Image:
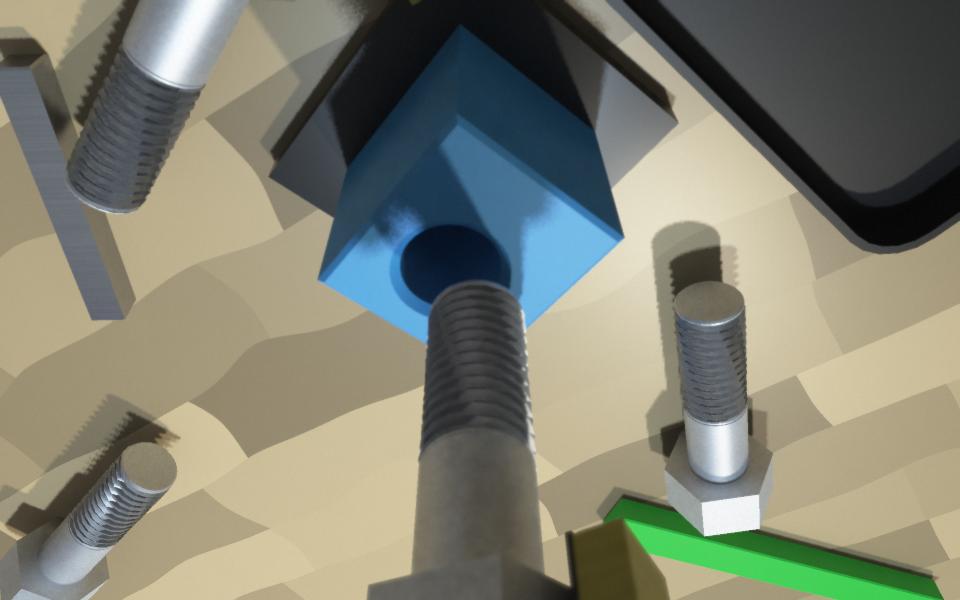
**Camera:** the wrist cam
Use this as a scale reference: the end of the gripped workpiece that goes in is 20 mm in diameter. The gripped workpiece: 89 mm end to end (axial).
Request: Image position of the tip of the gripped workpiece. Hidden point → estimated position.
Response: [476, 315]

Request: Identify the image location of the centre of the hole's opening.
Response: [450, 273]

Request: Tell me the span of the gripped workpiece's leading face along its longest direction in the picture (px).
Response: 88 px

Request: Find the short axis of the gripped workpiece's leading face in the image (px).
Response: 68 px

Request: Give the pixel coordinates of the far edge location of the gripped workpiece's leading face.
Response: [475, 349]

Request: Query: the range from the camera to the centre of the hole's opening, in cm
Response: 16.4 cm

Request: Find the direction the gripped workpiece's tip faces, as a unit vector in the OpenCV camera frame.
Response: [-0.01, -0.61, 0.80]

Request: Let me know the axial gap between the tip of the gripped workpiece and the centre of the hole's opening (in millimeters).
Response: 6 mm

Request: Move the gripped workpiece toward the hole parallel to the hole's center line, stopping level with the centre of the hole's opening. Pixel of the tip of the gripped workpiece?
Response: [476, 298]

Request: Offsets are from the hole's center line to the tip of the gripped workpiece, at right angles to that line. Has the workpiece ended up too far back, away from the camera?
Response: Yes

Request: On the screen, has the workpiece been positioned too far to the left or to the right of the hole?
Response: It has been positioned too far to the right.

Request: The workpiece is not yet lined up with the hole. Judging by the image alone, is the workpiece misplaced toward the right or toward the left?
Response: Toward the right

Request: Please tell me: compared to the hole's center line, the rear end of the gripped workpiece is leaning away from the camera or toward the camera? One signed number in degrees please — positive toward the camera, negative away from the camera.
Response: 0
